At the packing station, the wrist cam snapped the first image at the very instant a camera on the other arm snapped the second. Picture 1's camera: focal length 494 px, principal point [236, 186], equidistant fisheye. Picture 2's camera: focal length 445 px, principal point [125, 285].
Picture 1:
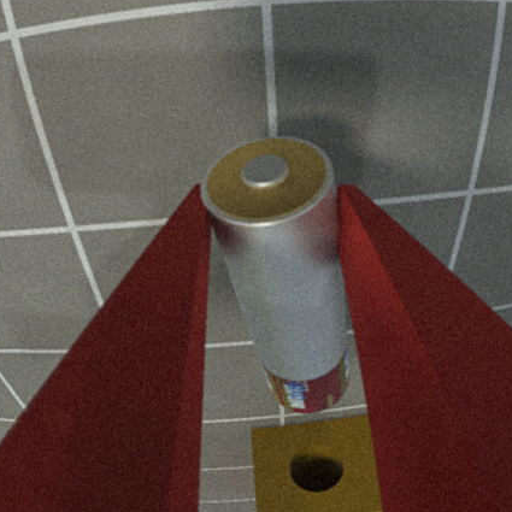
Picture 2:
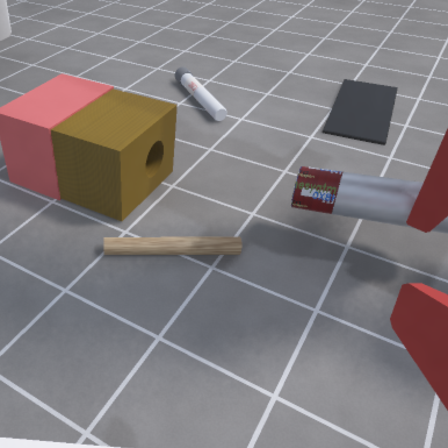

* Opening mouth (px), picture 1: [316, 468]
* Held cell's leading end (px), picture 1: [309, 377]
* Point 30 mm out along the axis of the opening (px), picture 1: [319, 437]
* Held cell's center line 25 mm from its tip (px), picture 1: [299, 329]
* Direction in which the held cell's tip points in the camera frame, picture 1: [0.21, 0.74, 0.64]
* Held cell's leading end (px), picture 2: [295, 186]
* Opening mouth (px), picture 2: [154, 159]
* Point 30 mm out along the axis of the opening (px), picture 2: [201, 173]
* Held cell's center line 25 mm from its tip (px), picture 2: [348, 194]
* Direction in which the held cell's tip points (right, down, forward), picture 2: [-0.89, -0.24, 0.38]
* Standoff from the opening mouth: 81 mm
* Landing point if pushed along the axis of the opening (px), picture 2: [159, 146]
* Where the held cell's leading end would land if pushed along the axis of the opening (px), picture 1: [306, 482]
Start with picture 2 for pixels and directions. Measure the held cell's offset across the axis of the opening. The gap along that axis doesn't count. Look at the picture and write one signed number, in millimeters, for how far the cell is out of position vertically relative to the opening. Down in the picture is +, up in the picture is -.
-7 mm
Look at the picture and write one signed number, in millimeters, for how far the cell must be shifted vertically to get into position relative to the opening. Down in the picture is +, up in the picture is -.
+7 mm
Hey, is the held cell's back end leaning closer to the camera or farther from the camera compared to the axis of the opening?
Farther
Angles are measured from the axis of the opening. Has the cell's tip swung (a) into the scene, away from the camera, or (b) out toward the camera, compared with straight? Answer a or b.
b
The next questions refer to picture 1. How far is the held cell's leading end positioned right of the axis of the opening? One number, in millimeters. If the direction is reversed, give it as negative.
-4
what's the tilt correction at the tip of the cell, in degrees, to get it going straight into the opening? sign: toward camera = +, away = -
+6°
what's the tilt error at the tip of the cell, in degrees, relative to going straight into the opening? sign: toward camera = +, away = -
-6°
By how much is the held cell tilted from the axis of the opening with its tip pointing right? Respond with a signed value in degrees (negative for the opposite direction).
5
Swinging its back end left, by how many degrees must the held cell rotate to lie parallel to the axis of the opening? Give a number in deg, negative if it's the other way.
-5
